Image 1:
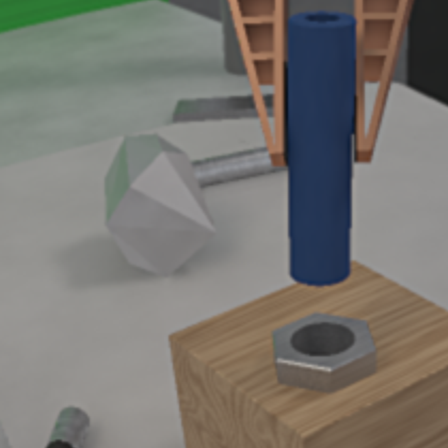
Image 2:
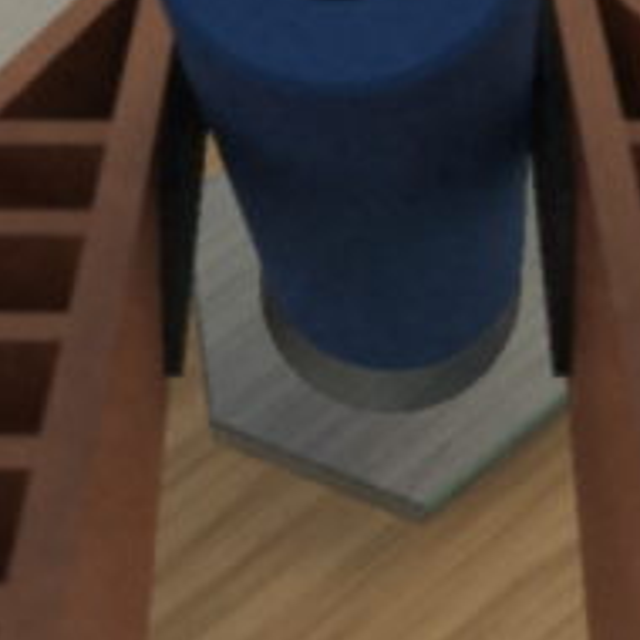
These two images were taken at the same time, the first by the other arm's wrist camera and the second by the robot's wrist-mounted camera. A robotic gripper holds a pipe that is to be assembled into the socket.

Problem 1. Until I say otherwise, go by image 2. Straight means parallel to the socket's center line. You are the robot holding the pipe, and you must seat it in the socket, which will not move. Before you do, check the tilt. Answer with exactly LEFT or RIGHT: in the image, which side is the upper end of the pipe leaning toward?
LEFT
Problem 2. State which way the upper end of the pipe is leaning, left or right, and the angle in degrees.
Left, 2 degrees
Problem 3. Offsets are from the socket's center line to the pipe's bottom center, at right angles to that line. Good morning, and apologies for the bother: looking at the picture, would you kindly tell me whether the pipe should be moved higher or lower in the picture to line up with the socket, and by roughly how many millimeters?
Higher, by 1.3 mm
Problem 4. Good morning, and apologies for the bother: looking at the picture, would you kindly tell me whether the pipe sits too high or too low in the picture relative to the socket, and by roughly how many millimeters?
Too low, by 1.3 mm
